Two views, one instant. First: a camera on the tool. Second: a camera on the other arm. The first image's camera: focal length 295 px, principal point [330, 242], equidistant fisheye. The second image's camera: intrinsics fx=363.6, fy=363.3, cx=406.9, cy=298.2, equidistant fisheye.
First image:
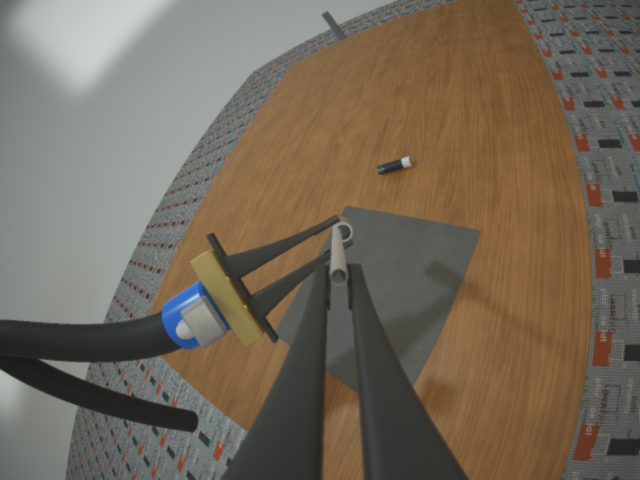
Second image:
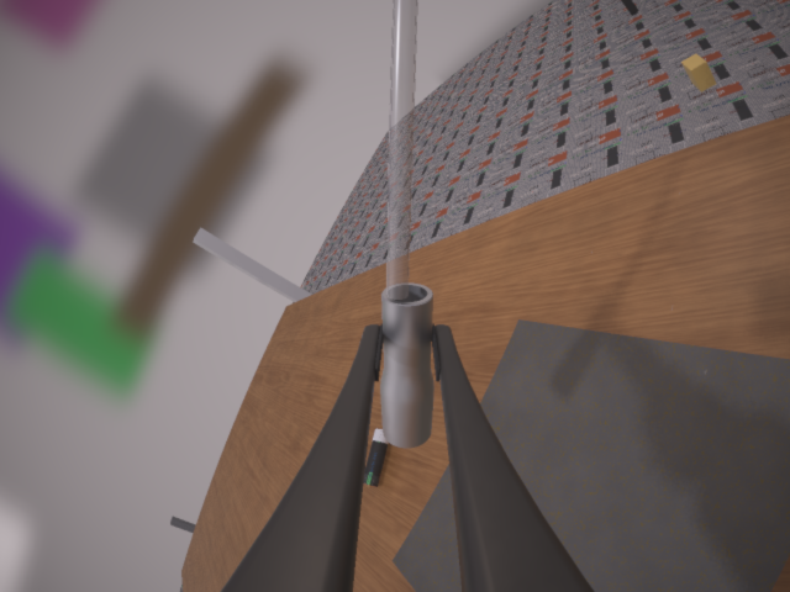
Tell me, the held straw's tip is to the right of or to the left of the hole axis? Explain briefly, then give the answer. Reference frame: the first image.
Tip at [336, 231], hole at [342, 232]
Gap along the axis ≈ 1.6 mm
Pushed straight in, it lands at [336, 231]
Its miss has a component of 6.2 px to the left
Scale that way ≈ 1.08 px/mm
Offset = 6.2 / 1.08 = 5.7 mm
Answer: Left

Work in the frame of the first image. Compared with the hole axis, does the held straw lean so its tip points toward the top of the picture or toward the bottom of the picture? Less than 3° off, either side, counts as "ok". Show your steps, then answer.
Tip at [336, 231]
50 mm back along its center line: [337, 239]
If it were straight, that would be at [336, 238]
The difference has a component of 1.8 px toward the bottom of the picture
At about 1.32 px/mm, that's 1.8 / 1.32 = 1.4 mm
Its rear end leans asin(1.4 / 50) = 2° that way, so its tip points toward the top of the picture
Answer: ok

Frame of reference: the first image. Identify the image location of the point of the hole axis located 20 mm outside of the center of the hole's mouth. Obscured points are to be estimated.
[343, 234]

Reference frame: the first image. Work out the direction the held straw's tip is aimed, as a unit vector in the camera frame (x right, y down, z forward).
[0.02, -0.16, 0.99]

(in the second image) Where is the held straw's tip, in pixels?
[397, 294]

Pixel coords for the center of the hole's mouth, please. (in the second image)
[407, 293]

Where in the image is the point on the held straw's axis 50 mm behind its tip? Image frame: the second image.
[401, 148]

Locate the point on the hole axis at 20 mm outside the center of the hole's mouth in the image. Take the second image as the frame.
[407, 240]

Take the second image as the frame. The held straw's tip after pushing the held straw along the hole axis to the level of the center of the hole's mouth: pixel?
[397, 298]
